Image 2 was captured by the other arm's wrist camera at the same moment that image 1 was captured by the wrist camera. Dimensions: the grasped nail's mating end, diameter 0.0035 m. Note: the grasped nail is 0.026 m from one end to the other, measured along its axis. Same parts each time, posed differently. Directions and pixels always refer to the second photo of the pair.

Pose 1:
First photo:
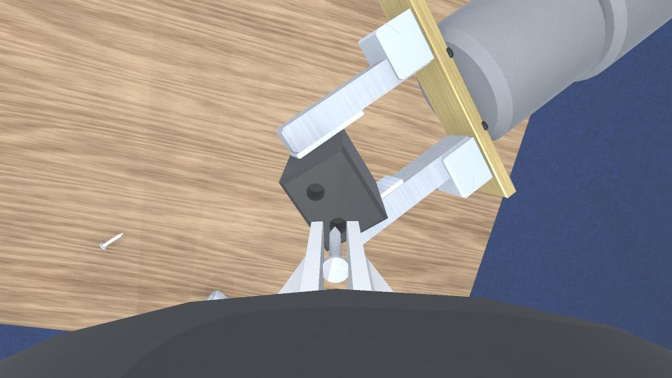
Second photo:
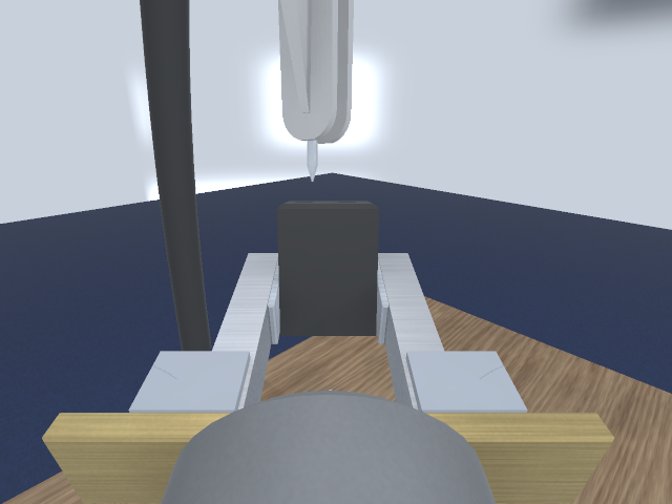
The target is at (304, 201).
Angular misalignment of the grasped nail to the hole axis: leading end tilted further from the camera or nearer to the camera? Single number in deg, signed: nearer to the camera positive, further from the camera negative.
0

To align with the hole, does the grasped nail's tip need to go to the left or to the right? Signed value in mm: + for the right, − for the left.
-2.9

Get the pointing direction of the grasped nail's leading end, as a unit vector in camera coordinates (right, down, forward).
[0.00, 0.98, 0.17]

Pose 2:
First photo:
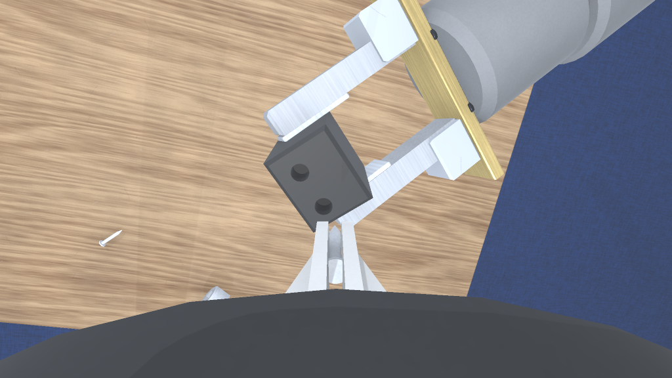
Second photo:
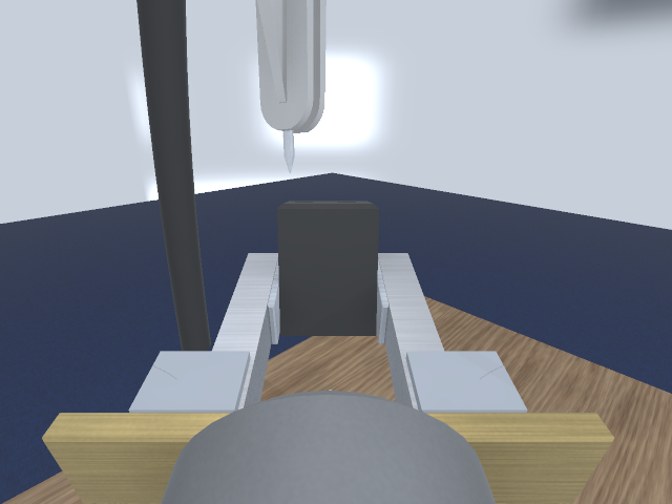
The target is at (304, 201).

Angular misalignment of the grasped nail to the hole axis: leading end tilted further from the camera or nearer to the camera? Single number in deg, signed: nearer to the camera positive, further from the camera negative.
1

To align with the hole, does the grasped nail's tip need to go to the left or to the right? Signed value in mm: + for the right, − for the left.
4.6

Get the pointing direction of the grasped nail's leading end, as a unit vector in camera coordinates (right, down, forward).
[0.03, 0.99, 0.16]

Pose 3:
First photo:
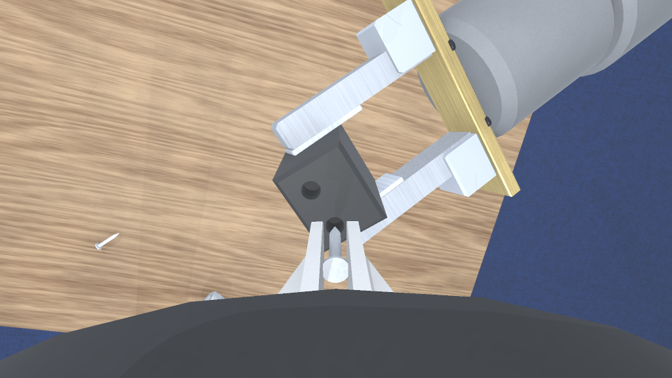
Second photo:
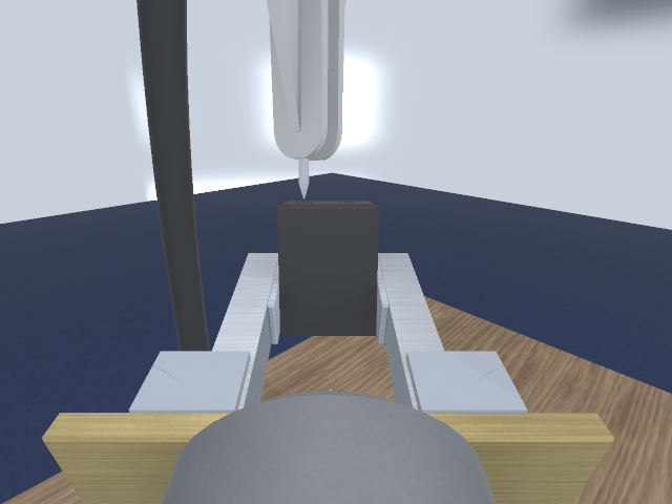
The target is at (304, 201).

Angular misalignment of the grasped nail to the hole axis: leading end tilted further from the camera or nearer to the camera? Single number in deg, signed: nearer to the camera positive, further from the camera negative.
0

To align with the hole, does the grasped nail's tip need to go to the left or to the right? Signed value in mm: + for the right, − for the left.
0.0

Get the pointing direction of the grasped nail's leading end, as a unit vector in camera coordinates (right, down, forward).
[0.00, 0.98, 0.17]

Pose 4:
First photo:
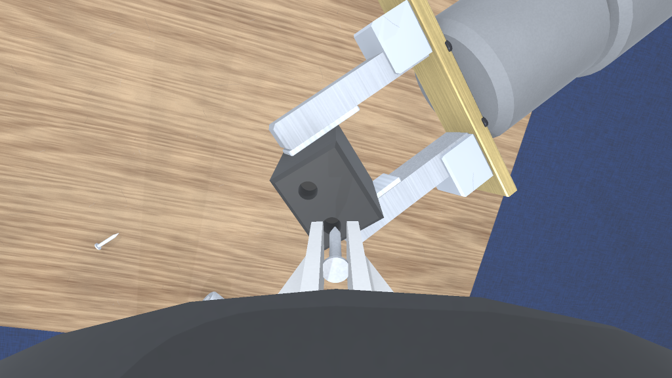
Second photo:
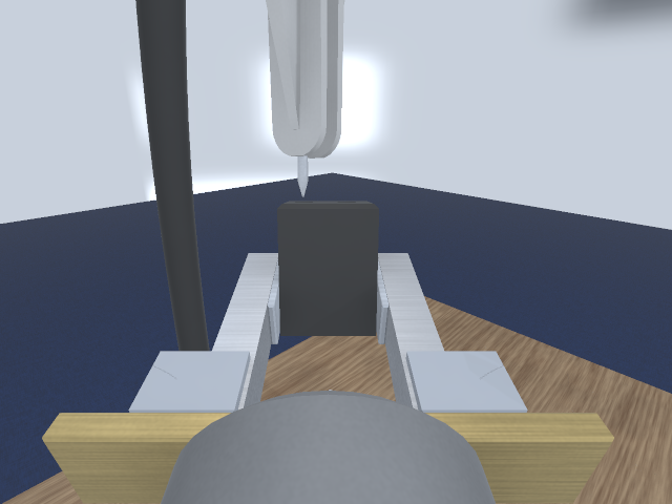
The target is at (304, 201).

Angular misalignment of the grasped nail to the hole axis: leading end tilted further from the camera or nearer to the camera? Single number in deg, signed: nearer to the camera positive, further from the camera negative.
0

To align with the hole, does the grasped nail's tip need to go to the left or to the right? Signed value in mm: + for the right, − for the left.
0.3

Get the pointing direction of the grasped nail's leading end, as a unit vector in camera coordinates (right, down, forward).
[0.00, 0.99, 0.17]

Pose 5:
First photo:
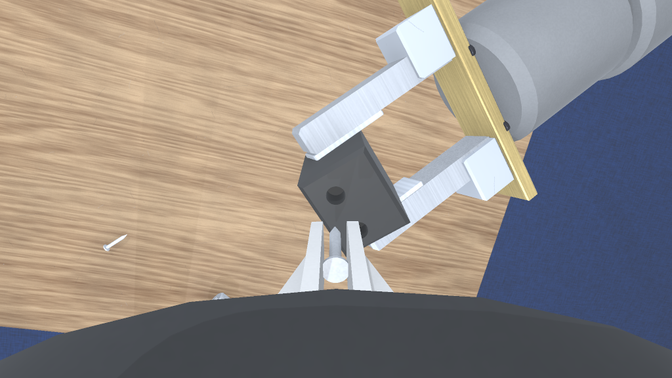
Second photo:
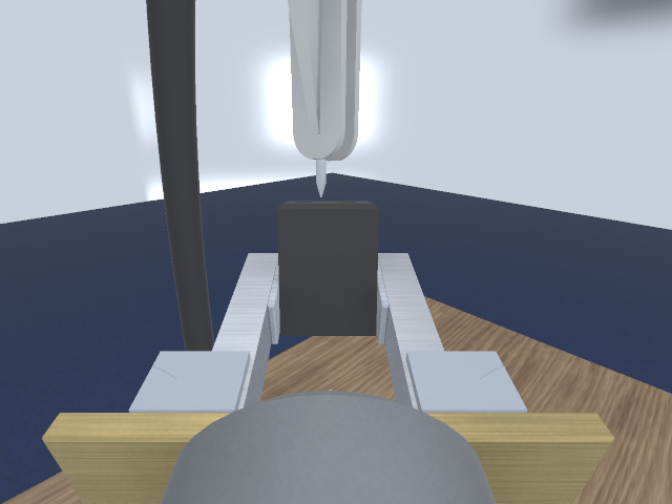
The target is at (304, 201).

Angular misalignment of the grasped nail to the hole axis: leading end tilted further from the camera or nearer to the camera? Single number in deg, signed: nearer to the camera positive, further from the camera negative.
0

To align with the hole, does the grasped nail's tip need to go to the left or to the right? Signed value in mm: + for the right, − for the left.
-6.0

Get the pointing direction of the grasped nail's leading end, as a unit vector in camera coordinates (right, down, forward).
[0.00, 0.98, 0.17]

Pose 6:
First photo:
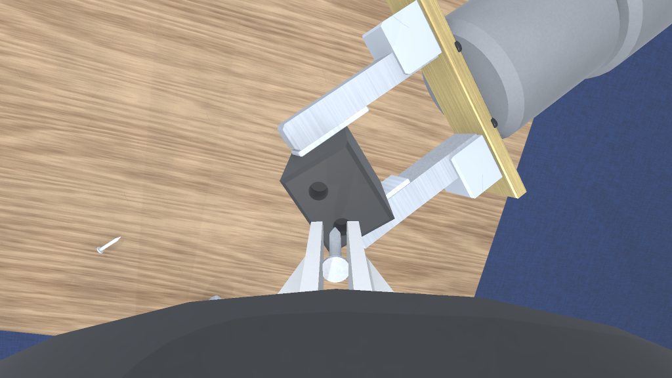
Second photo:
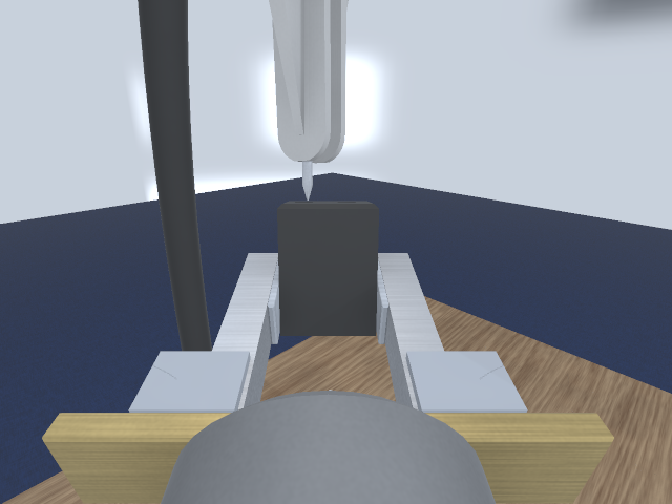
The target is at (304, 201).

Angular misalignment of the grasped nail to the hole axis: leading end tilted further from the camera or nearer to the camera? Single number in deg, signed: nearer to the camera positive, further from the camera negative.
0

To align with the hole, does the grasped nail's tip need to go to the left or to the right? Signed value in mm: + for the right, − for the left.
-1.3

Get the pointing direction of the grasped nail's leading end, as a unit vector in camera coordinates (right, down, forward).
[0.00, 0.98, 0.17]
